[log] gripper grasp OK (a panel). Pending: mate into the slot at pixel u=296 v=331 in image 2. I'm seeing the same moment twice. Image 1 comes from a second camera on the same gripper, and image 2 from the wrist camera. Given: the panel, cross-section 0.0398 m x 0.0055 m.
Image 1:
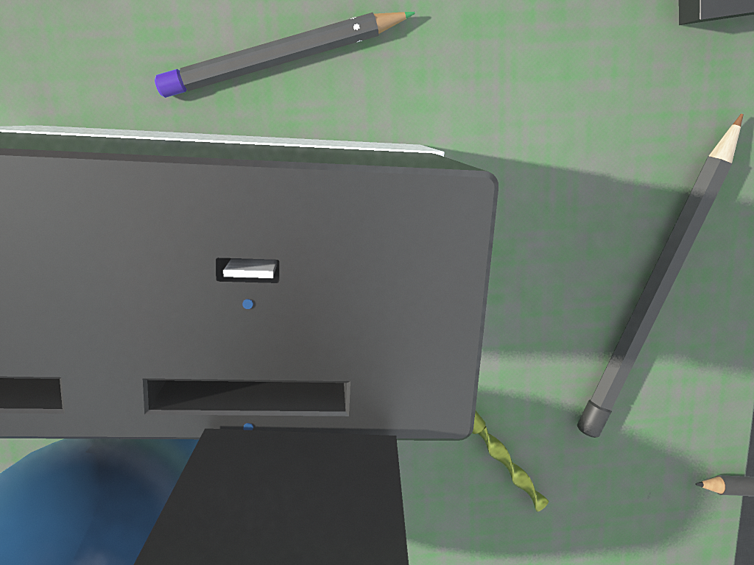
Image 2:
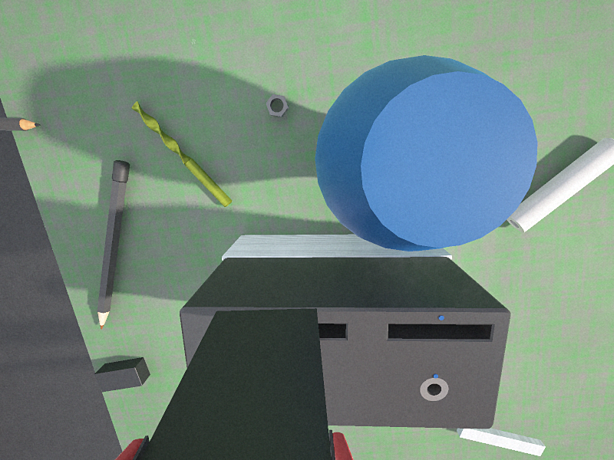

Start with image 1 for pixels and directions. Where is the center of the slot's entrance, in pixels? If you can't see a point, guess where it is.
(248,397)
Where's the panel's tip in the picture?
(300,443)
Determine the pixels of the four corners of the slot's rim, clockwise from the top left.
(146,381), (347,384), (345,413), (147,411)
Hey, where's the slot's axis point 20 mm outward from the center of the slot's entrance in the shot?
(234,448)
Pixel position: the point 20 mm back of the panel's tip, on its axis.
(289,501)
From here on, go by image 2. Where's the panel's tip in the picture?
(267,315)
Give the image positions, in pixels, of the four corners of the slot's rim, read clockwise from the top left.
(246,324), (346,324), (345,339), (247,338)
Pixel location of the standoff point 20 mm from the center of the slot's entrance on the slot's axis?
(291,363)
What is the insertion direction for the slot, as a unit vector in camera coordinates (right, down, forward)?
[0.05, -0.26, 0.97]
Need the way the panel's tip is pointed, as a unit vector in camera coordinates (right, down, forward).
[-0.02, -0.26, 0.97]
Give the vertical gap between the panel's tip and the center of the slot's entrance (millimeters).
3 mm
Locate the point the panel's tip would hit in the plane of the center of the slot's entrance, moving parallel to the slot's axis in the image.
(268,312)
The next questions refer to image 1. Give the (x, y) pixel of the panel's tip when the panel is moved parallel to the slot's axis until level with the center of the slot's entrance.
(301,436)
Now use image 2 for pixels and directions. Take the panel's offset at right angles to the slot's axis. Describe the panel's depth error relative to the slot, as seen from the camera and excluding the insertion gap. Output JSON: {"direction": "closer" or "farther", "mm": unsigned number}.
{"direction": "closer", "mm": 6}
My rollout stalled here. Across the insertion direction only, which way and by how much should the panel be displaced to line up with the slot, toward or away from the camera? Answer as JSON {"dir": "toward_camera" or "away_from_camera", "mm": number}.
{"dir": "away_from_camera", "mm": 6}
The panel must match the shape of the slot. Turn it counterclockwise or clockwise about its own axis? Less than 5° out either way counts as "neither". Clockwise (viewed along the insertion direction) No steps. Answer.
neither
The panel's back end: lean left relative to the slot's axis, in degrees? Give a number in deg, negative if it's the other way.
-3.6
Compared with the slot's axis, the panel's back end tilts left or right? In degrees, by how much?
Right, 3.6°
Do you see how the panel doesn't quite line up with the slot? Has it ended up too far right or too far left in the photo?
It's ended up too far left.
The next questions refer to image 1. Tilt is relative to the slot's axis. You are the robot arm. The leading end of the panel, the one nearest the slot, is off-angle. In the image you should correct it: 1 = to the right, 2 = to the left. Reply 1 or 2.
2
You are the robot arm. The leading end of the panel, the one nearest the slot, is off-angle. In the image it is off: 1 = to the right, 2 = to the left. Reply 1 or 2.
1
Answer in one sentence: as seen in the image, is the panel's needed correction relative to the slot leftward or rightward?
Its needed correction is leftward.
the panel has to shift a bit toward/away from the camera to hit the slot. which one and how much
toward, 7 mm
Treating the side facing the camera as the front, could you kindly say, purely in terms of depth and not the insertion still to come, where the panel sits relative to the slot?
Behind it
